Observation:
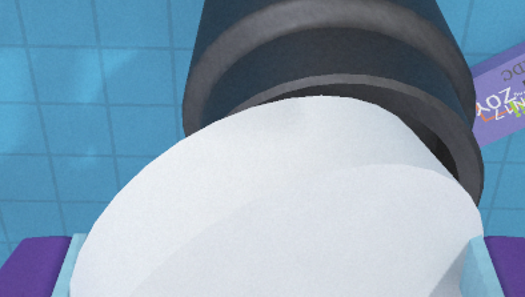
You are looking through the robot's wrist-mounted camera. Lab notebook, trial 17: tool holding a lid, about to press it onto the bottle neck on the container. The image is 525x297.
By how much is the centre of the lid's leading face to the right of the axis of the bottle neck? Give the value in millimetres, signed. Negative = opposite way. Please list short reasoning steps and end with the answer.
Leading end at (267, 251), bottle neck at (337, 197)
Gap along the axis ≈ 14.2 mm
Pushed straight on, it lands at (268, 182)
Its miss has a component of 67.7 px to the left
Scale that way ≈ 5.49 px/mm
Offset = 67.7 / 5.49 = 12.3 mm
=> -12.3
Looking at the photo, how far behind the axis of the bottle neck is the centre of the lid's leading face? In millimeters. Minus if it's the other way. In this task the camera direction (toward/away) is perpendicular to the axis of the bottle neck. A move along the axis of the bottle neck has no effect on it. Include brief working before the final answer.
Leading end at (267, 251), bottle neck at (337, 197)
Gap along the axis ≈ 14.2 mm
Pushed straight on, it lands at (268, 182)
Its miss has a component of 17.6 px toward the viewer
Scale that way ≈ 3.96 px/mm
Offset = 17.6 / 3.96 = 4.4 mm
=> -4.4
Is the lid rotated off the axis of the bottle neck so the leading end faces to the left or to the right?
left
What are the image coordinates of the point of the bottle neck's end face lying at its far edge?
(339, 287)
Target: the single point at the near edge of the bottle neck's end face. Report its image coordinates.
(335, 83)
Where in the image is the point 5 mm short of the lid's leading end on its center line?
(279, 278)
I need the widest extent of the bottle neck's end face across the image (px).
284 px
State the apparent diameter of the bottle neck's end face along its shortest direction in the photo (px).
203 px
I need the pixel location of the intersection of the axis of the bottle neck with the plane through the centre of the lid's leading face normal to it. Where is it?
(345, 266)
